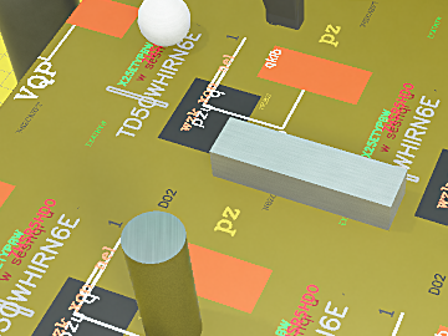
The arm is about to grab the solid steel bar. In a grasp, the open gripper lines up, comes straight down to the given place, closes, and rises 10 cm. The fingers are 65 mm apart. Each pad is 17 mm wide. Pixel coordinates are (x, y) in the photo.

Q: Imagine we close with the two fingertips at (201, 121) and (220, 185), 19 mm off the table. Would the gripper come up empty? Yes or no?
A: Yes
